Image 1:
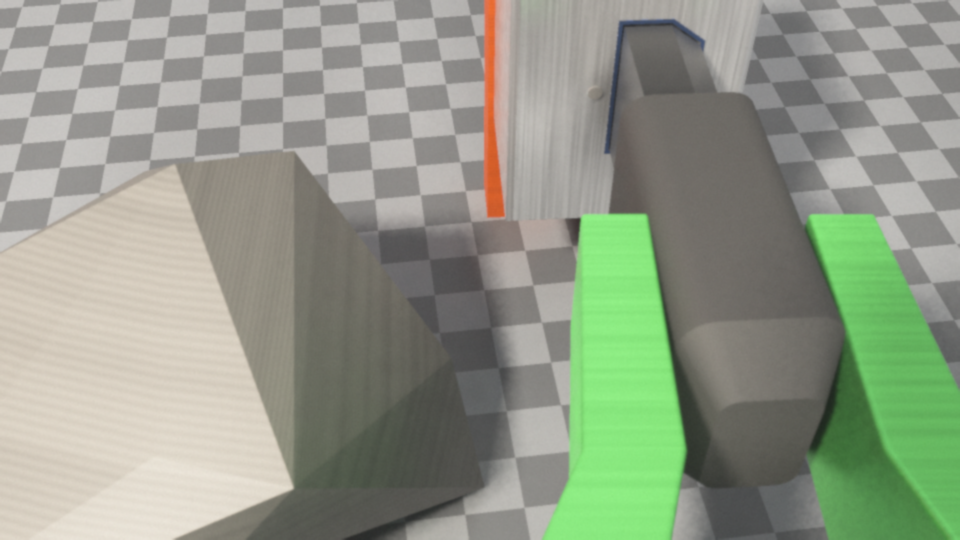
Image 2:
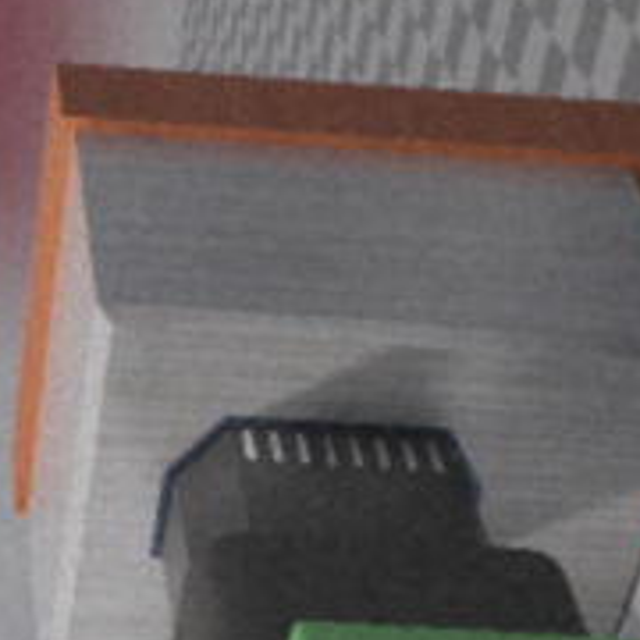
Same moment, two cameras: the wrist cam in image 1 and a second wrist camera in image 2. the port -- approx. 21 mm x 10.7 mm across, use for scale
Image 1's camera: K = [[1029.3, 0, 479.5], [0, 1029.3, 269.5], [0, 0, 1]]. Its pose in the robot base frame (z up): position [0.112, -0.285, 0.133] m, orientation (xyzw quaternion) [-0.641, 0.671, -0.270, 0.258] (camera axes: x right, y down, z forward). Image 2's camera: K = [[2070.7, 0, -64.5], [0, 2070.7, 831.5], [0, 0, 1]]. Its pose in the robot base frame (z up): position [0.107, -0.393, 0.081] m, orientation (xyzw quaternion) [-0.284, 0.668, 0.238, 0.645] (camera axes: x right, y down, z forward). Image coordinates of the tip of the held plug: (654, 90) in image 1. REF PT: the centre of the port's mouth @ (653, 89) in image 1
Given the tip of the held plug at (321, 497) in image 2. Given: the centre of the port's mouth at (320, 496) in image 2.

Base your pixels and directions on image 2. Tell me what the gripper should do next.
It's lined up and straight, so push it straight in.
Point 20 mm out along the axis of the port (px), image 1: (682, 186)
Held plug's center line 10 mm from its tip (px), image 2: (343, 583)
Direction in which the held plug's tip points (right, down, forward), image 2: [0.00, -0.68, 0.74]
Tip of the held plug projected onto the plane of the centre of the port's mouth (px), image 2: (321, 496)
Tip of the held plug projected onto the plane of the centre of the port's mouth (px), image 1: (653, 89)
